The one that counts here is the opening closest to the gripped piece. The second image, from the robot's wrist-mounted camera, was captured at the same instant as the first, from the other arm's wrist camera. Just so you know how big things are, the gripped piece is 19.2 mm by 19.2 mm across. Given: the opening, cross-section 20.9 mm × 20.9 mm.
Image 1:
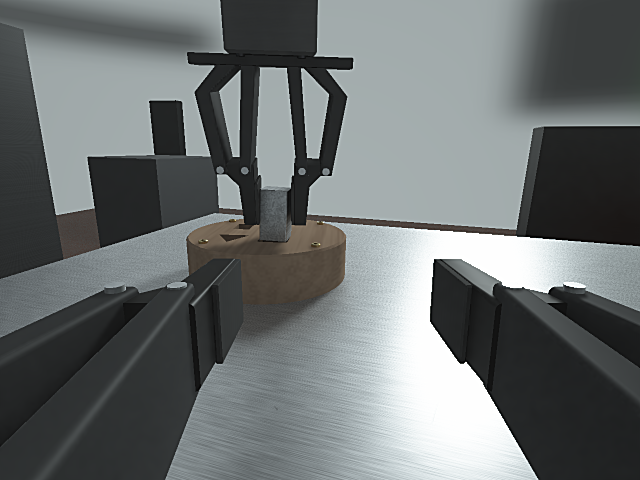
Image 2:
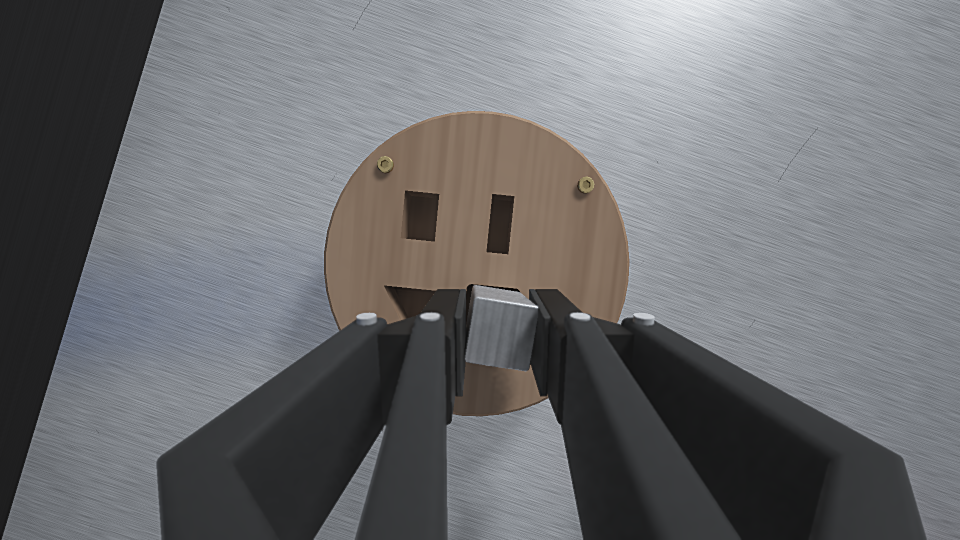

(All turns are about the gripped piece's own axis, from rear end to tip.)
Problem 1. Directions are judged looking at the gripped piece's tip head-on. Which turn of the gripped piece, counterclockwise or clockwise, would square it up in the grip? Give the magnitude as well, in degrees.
clockwise, 9°

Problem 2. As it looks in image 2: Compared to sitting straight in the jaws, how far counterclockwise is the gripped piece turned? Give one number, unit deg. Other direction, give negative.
-9
